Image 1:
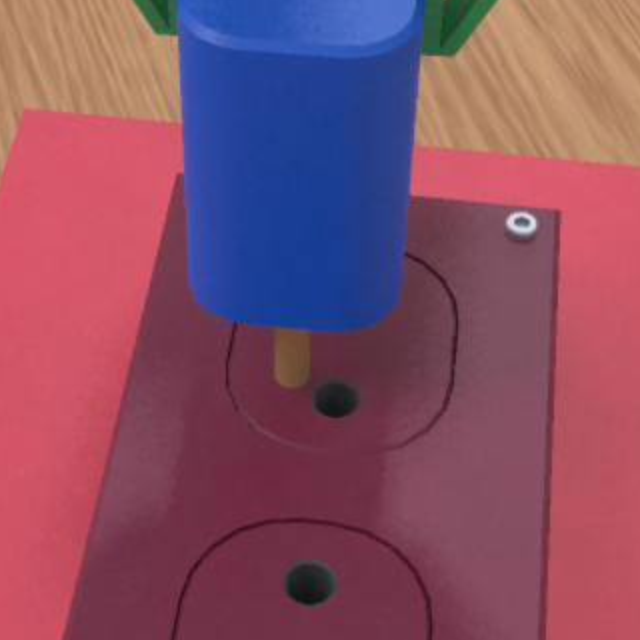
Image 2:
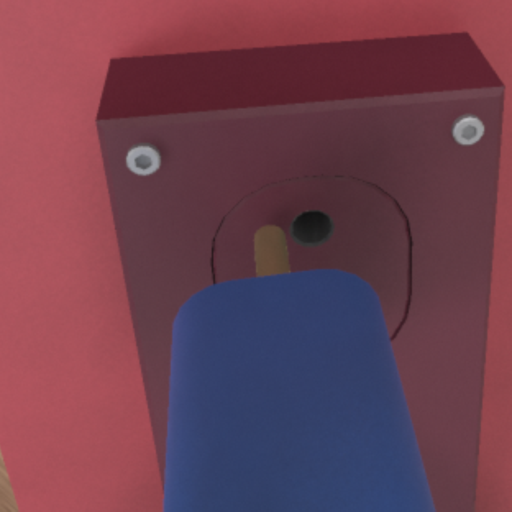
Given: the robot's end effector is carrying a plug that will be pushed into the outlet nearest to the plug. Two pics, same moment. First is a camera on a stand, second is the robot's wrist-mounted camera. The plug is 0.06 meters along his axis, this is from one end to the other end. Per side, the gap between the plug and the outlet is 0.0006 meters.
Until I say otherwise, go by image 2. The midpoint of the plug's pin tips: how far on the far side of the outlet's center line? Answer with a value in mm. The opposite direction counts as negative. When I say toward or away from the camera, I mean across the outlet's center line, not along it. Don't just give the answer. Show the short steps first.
Image 2: tip at (275, 289), outlet at (314, 281)
Image 1: tip at (299, 321), outlet at (343, 342)
Let g be the gap along the axis, d the offset away from image 2's camera, and s the offset to the right in image 2
s ≈ -5.9 mm
In image 2 it looks 0.1 mm out along the axis: 0.63 g + 0.78 d + 0.03 s = 0.1
In image 1 it looks 2.5 mm out along the axis: 0.65 g - 0.76 d - 0.01 s = 2.5
Solving: g = 2.1 mm, d = -1.4 mm
Answer: -1.4
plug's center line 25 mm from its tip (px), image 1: (302, 184)
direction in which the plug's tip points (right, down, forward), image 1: [-0.01, 0.69, 0.72]
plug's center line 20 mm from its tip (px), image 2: (285, 391)
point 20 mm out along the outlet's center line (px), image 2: (331, 379)
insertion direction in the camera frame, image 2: [-0.16, -0.47, 0.87]
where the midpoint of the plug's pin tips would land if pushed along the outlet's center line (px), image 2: (274, 280)
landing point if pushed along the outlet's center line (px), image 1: (299, 331)
